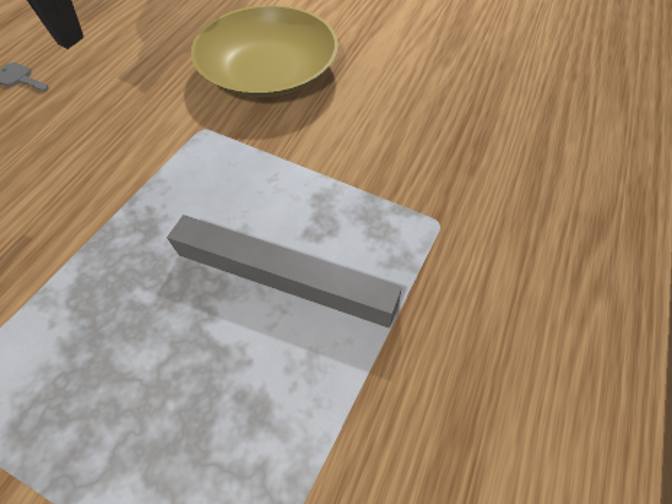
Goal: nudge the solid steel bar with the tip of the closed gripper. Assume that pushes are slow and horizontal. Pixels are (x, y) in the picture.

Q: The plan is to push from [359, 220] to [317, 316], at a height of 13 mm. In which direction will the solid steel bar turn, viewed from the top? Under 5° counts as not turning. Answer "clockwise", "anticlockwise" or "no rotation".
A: clockwise
